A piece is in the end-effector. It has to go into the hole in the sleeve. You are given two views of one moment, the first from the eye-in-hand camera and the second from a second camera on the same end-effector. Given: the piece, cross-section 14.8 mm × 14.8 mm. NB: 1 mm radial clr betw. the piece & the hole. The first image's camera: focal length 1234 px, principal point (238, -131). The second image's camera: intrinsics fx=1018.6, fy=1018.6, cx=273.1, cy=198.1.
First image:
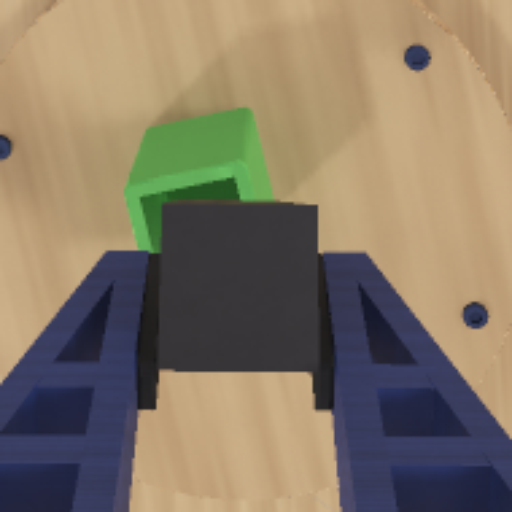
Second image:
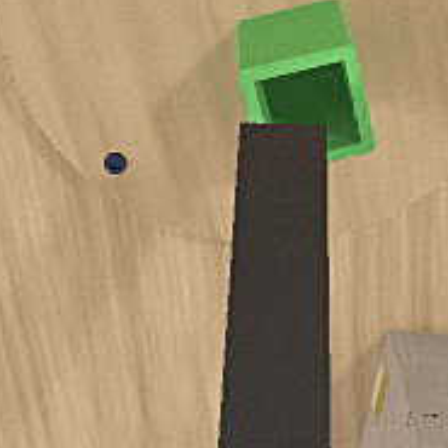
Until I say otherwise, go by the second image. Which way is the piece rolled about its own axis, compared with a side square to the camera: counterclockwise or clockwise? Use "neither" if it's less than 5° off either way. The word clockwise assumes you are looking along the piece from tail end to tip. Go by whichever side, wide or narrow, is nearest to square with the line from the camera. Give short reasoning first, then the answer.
Across its tip, its midline runs from (240, 152) to (324, 154)
Square to the camera, that would run from (240, 152) to (324, 154)
So it's rolled about 0°
Answer: neither
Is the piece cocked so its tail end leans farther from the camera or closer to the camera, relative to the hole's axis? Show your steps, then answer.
Tip at (282, 153)
50 mm back along its center line: (275, 406)
If it were straight, that would be at (301, 312)
The difference has a component of 104.8 px farther from the camera
At about 5.93 px/mm, that's 104.8 / 5.93 = 17.7 mm
Its tail end leans asin(17.7 / 50) = 21° that way, so its tip points closer to the camera
Answer: farther
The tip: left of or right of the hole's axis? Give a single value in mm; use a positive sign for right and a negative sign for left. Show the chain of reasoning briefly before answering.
Tip at (282, 153), hole at (308, 112)
Gap along the axis ≈ 11.8 mm
Pushed straight in, it lands at (279, 127)
Its miss has a component of 31.1 px left
Scale that way ≈ 5.4 px/mm
Offset = 31.1 / 5.4 = 5.8 mm
Answer: -5.8
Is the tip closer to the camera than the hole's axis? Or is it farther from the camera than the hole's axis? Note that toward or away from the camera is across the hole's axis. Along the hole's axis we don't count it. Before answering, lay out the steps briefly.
The second image: tip at (282, 153), hole at (308, 112)
The first image: tip at (225, 247), hole at (198, 233)
Let g be the gap along the axis, d the offset away from the second image's camera, and s the offset to the right in the second image
s ≈ -5.8 mm
In the second image it looks 6.2 mm out along the axis: 0.39 g + 0.92 d + 0.04 s = 6.2
In the first image it looks 1.4 mm out along the axis: 0.4 g - 0.87 d + 0.29 s = 1.4
Solving: g = 11.9 mm, d = 1.9 mm
Answer: farther
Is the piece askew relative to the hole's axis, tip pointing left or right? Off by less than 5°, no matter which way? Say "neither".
right
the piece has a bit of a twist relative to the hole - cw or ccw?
cw
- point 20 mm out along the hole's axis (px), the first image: (188, 285)
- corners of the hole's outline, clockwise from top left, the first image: (139, 196), (234, 176), (257, 269), (162, 288)
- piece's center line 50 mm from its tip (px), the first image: (231, 264)
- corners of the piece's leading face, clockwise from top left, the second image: (239, 122), (327, 124), (322, 183), (240, 181)
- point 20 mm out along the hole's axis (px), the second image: (317, 158)
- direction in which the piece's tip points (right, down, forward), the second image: [0.03, -0.75, 0.66]
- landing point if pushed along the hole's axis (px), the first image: (229, 218)
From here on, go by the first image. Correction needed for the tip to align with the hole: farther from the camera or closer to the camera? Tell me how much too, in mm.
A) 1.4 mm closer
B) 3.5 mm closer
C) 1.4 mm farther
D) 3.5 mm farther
D
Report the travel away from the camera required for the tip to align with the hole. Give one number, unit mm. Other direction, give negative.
3.5
